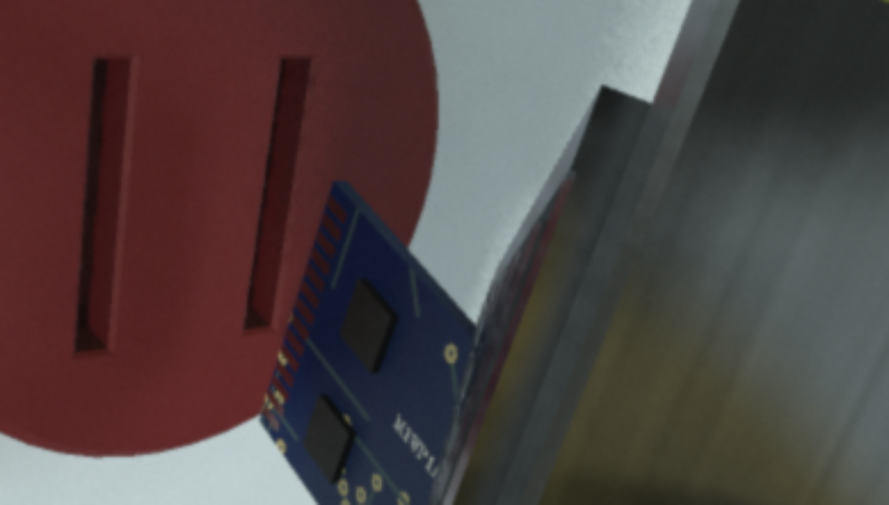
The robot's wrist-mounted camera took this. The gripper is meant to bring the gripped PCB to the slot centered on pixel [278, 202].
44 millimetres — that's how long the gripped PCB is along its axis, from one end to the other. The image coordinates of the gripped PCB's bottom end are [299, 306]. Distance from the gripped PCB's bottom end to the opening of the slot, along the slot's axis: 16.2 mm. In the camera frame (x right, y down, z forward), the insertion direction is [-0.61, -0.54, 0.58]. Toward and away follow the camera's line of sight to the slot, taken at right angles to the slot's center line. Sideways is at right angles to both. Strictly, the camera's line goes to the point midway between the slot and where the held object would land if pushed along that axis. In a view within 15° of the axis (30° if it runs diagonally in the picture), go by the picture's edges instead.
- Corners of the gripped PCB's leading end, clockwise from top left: [332, 178], [346, 179], [270, 418], [257, 419]
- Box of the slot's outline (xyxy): [245, 60, 314, 332]
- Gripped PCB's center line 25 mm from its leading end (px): [418, 458]
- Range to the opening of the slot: 16.0 cm
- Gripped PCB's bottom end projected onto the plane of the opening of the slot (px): [221, 241]
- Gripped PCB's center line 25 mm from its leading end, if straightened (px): [442, 426]
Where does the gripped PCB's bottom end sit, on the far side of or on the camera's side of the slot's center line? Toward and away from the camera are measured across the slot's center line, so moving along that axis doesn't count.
Camera's side
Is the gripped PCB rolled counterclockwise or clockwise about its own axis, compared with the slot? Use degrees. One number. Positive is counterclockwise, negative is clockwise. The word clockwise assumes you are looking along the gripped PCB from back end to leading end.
-3
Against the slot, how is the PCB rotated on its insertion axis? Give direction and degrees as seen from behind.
Clockwise 3°
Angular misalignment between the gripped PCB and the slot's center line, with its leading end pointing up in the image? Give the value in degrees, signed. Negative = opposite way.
9
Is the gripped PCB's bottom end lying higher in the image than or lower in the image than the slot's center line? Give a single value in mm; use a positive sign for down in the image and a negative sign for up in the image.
7
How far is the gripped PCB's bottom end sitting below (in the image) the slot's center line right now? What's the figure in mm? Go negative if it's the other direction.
7
